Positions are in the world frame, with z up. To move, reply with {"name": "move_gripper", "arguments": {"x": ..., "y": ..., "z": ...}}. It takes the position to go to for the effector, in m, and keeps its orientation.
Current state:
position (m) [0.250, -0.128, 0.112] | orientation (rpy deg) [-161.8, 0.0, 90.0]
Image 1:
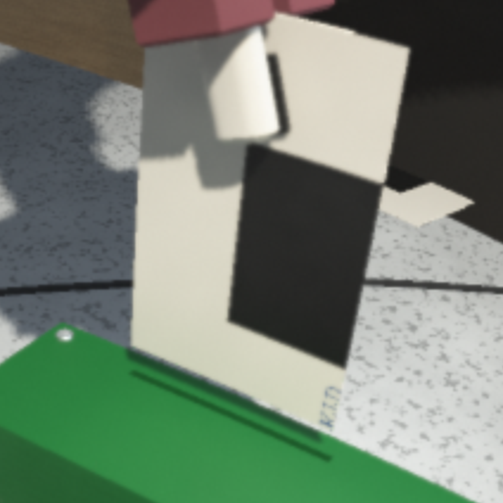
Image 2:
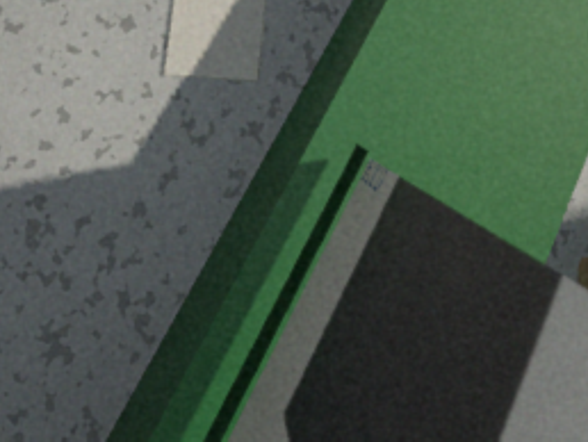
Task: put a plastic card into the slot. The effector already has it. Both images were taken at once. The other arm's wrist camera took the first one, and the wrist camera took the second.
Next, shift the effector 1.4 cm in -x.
{"name": "move_gripper", "arguments": {"x": 0.236, "y": -0.128, "z": 0.112}}
